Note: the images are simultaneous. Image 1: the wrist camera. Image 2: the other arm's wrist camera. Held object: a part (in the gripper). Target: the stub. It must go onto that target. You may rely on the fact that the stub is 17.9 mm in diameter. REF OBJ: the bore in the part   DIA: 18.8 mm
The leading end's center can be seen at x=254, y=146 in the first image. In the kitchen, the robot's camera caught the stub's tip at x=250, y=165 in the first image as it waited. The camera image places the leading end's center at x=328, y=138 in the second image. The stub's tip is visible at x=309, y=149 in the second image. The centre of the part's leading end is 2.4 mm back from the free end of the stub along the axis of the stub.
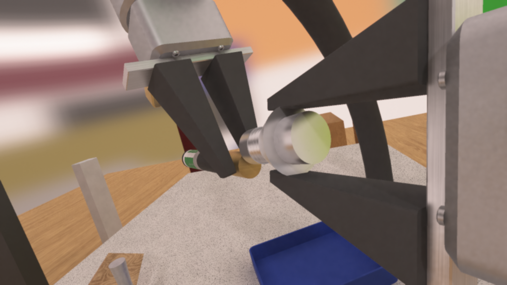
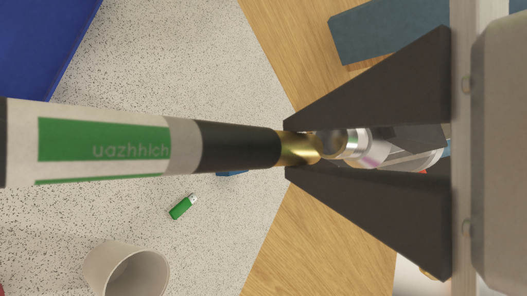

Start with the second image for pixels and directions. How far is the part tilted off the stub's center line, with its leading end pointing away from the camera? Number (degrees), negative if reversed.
5
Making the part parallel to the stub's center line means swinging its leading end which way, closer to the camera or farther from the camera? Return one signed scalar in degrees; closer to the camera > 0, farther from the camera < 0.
5
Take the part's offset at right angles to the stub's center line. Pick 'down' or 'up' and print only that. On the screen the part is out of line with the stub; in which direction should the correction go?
down
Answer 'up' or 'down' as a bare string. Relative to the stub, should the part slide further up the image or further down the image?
down
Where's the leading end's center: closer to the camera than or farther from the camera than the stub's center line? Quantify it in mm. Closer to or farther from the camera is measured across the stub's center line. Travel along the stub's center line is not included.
10 mm closer
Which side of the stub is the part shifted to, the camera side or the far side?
The camera side, 10 mm.
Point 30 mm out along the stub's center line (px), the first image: x=278, y=168
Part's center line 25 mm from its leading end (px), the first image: x=276, y=142
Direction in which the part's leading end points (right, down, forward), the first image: [-0.50, 0.09, 0.86]
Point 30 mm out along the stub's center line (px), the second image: x=333, y=149
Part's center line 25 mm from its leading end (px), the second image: x=351, y=140
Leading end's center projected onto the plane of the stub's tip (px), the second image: x=326, y=138
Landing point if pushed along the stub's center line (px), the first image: x=252, y=146
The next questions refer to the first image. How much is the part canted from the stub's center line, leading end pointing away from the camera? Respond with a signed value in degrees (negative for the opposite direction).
3
